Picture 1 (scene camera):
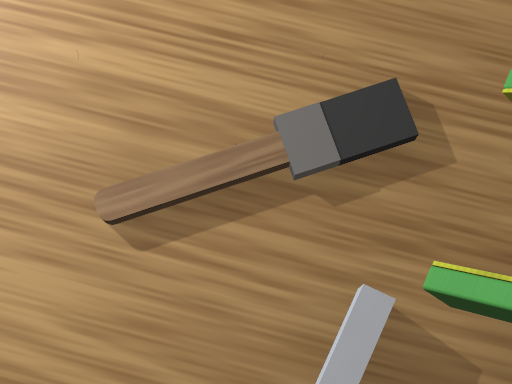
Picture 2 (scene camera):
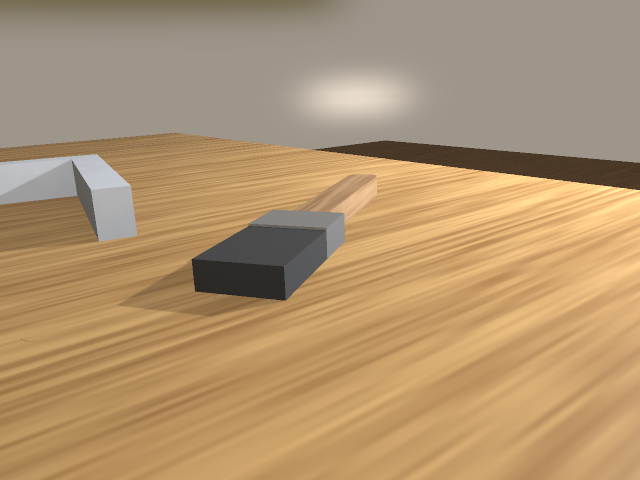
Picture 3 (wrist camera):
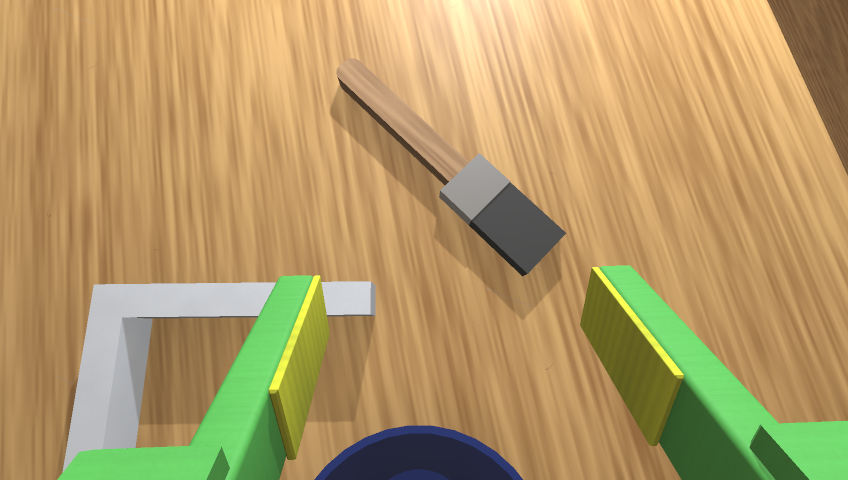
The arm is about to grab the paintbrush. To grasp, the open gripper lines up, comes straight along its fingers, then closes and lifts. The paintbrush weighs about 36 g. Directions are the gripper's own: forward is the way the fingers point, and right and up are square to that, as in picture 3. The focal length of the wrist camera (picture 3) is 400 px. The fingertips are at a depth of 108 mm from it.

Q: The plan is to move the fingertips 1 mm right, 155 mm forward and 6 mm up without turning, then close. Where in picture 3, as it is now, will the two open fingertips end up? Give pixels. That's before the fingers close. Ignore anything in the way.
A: (374, 142) and (490, 139)

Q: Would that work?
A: No

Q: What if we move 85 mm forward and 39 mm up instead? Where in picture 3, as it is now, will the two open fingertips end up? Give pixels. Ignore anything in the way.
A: (352, 102) and (521, 98)

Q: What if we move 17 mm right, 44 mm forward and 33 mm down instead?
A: (400, 304) and (571, 298)

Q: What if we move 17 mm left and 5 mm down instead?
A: (265, 322) and (519, 314)
